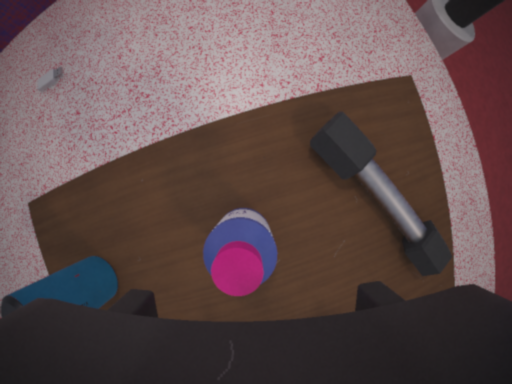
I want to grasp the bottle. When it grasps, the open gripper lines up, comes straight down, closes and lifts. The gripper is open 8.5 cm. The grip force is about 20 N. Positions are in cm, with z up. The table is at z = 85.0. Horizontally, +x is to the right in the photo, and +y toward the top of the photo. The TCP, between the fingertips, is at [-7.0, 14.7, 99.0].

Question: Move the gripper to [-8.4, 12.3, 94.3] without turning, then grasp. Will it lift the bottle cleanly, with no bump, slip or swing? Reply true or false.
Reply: false
